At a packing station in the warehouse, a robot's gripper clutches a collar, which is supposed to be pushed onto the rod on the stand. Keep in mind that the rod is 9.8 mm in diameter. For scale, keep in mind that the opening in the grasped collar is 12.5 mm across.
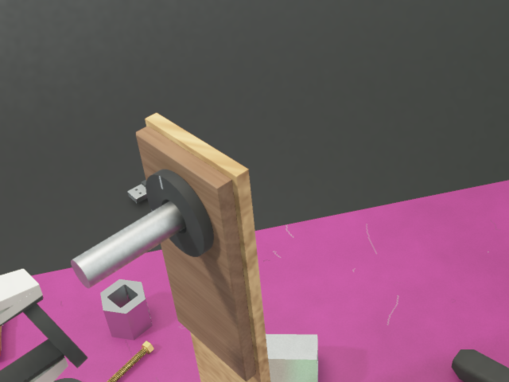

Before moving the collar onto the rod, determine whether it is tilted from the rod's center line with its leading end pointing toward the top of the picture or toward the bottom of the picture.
Up

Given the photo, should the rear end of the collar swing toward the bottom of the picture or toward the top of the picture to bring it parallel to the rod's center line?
Up

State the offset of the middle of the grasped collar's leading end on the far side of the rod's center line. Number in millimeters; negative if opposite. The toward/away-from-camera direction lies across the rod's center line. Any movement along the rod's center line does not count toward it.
6.8

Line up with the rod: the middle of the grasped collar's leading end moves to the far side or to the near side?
Near side

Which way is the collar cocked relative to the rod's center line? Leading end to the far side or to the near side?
Near side

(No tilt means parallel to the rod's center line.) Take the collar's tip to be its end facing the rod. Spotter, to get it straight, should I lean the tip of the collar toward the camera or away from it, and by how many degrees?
Away from the camera, 9°
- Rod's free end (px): [80, 274]
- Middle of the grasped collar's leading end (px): [53, 320]
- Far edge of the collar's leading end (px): [51, 319]
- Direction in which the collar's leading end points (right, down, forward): [0.68, -0.65, 0.33]
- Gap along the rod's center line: 12.2 mm
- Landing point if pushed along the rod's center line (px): [88, 298]
